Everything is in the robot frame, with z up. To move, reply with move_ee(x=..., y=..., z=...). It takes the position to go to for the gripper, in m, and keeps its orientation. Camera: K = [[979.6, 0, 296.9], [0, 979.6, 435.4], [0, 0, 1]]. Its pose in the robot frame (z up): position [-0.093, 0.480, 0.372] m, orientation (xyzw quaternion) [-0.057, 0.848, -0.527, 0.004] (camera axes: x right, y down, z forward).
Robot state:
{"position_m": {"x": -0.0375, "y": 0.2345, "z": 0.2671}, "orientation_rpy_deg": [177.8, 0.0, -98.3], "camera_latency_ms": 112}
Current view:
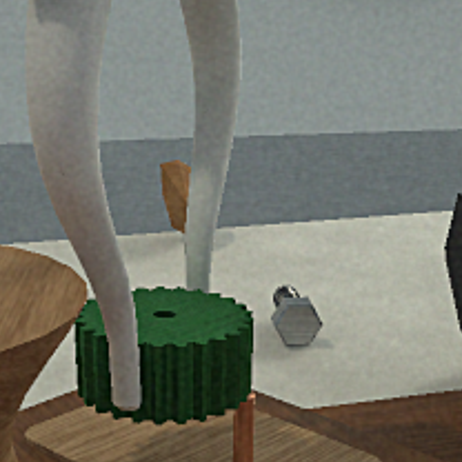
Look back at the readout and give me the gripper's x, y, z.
{"x": -0.0375, "y": 0.2345, "z": 0.2671}

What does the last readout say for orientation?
[177.8, 0.0, -98.3]
